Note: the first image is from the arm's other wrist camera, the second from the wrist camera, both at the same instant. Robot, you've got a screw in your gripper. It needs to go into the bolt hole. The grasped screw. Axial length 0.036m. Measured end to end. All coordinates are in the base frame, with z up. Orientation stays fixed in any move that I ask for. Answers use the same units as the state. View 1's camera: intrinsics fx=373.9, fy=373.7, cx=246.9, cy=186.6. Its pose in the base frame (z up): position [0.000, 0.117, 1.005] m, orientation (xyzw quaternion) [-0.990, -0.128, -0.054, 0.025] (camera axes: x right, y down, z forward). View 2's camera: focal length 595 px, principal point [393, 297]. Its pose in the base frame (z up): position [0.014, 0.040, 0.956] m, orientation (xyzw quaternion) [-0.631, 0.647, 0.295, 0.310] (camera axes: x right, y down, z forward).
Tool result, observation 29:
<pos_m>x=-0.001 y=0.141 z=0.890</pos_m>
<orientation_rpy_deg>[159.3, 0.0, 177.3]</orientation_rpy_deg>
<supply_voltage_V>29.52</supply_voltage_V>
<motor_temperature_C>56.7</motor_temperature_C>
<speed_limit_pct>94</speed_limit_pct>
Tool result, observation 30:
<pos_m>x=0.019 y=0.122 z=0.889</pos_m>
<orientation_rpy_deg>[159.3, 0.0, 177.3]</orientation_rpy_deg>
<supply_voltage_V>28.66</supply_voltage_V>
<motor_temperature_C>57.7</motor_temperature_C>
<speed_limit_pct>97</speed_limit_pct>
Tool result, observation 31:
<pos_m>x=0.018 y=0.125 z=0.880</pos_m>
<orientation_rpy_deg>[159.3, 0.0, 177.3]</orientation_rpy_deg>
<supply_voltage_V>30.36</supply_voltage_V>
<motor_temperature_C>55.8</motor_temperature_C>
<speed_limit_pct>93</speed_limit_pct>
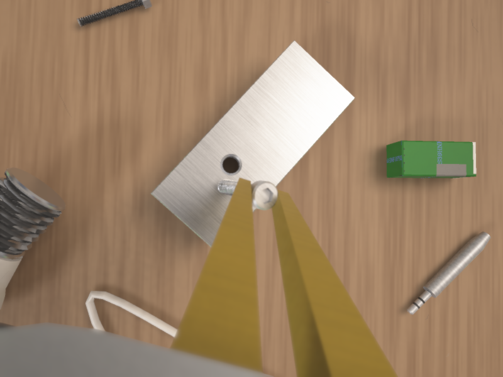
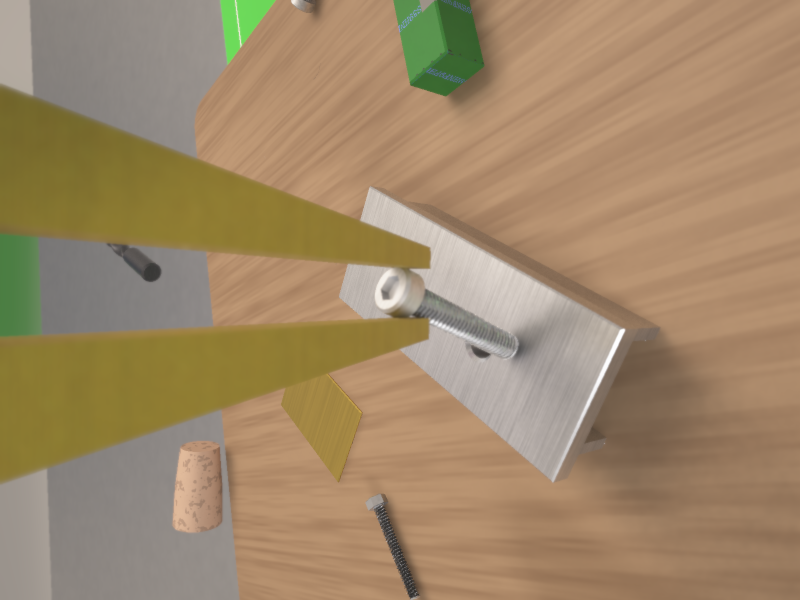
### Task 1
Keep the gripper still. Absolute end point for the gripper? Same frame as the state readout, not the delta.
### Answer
x=0.018 y=0.125 z=0.880
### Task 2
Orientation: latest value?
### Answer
[159.3, 0.0, 177.3]
